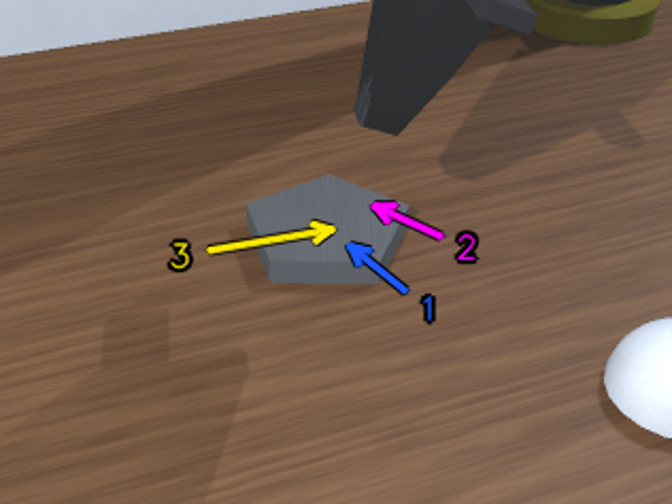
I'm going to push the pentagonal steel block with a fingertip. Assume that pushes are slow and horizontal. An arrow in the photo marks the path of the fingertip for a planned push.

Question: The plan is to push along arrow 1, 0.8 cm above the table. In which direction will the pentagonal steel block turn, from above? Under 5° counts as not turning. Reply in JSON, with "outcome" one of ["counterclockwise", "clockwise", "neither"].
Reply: {"outcome": "neither"}
